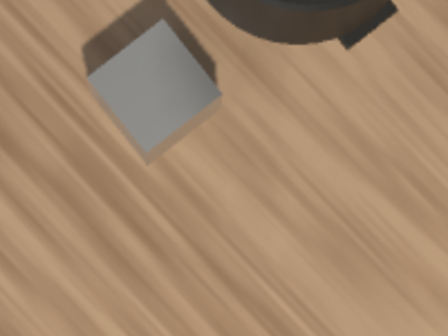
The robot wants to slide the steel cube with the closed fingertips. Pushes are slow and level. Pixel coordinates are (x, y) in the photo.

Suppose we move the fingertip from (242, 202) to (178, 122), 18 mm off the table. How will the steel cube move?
It slides along with almost no turn.
